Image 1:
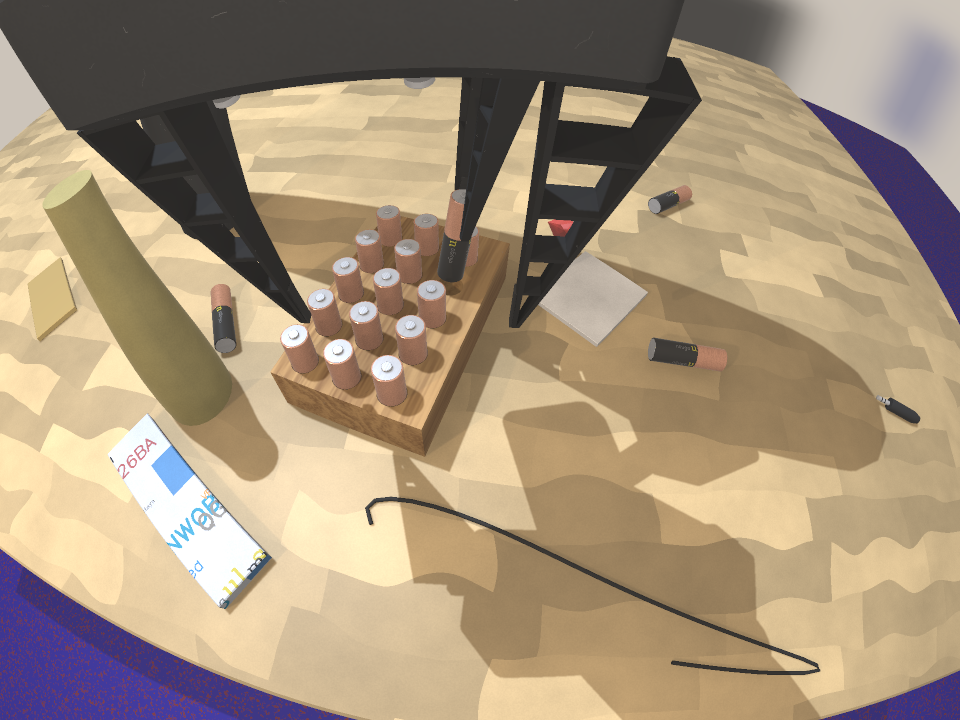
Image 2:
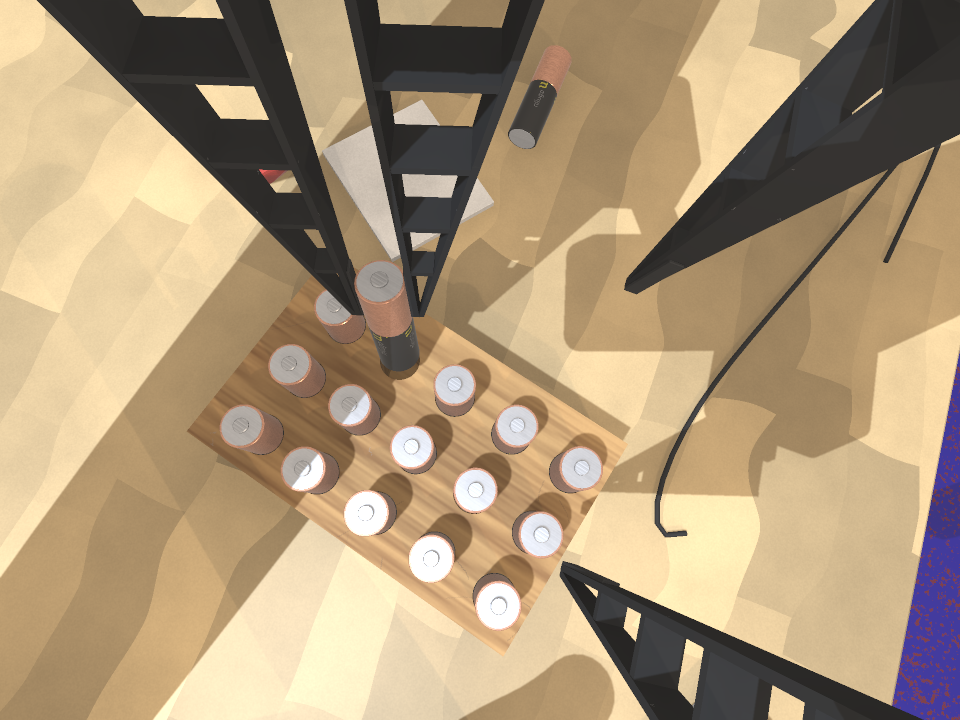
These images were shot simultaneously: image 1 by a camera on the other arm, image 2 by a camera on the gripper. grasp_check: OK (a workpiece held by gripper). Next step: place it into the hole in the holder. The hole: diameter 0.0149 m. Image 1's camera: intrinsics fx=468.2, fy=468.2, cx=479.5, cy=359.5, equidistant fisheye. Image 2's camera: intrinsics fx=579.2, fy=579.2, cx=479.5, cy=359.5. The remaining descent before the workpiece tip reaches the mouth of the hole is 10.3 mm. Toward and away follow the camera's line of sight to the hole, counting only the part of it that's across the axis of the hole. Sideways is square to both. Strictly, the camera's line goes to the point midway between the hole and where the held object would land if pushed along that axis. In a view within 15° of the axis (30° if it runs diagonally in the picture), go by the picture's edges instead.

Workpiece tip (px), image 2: (399, 353)
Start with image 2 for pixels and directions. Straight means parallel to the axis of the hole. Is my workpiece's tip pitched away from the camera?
No.
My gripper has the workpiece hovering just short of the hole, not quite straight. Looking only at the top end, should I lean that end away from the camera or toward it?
Toward the camera.
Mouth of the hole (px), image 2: (399, 360)
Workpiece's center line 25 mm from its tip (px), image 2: (390, 321)
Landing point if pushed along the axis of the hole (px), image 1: (450, 286)
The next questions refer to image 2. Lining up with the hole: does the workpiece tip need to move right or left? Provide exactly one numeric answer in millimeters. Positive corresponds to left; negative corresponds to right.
0.8
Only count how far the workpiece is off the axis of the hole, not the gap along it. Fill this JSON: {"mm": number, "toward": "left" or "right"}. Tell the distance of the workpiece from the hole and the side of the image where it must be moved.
{"mm": 0.8, "toward": "left"}
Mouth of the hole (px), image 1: (449, 285)
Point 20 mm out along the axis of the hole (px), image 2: (394, 345)
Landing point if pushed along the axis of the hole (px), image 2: (402, 360)
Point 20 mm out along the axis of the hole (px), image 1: (450, 259)
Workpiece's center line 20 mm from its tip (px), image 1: (455, 245)
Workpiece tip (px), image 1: (450, 273)
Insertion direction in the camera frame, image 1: [-0.05, 0.57, 0.82]
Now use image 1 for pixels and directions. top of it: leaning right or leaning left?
right
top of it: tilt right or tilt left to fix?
left
